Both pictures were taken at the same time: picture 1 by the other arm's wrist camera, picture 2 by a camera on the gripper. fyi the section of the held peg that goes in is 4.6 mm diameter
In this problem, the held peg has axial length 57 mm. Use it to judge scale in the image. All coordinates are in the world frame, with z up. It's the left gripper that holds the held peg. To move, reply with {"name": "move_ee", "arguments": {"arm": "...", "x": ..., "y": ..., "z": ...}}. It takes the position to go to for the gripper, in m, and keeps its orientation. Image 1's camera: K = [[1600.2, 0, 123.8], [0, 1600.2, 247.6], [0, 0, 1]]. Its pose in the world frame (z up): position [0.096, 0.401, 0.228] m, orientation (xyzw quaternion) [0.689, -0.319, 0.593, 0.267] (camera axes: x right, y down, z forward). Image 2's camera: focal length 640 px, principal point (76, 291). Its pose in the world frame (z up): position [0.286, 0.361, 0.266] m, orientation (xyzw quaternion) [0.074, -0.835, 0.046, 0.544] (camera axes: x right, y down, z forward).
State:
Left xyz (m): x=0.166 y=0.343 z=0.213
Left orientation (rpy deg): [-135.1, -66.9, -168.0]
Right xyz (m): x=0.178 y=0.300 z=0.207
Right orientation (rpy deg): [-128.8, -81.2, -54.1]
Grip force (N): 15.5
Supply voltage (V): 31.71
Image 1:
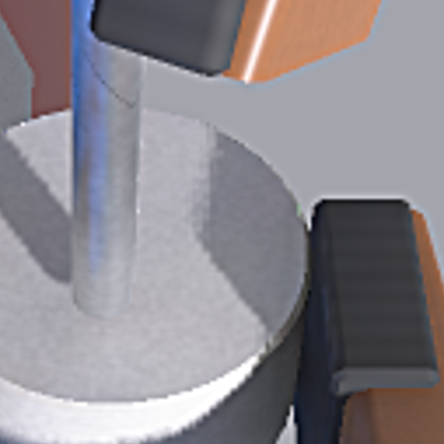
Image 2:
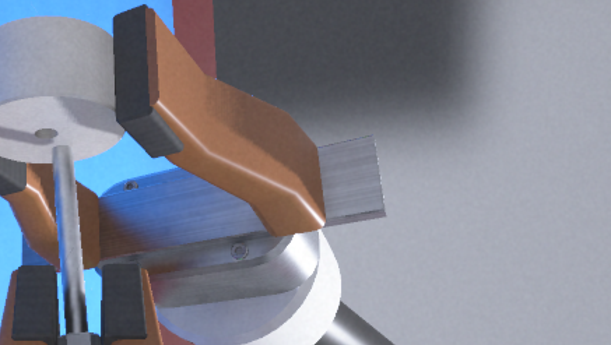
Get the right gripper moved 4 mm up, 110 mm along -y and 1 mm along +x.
{"name": "move_ee", "arguments": {"arm": "right", "x": 0.179, "y": 0.190, "z": 0.211}}
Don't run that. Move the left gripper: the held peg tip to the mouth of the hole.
{"name": "move_ee", "arguments": {"arm": "left", "x": 0.172, "y": 0.342, "z": 0.212}}
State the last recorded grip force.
15.5 N
